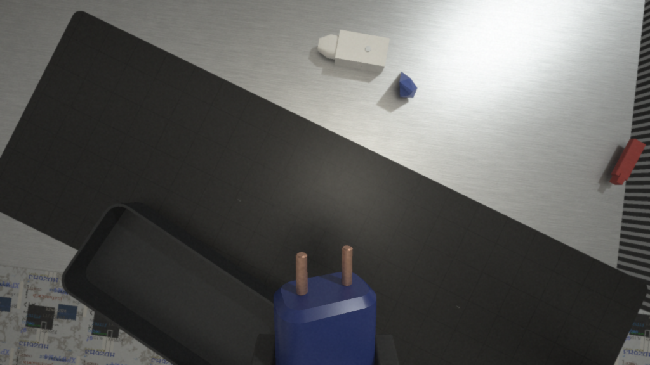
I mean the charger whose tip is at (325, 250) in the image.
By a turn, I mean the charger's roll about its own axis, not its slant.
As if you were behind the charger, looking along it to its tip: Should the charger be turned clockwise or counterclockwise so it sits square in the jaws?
Counterclockwise
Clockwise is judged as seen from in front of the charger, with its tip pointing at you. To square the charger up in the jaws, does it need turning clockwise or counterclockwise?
Clockwise
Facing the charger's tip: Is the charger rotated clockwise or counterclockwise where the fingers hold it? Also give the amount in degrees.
Counterclockwise, 20°
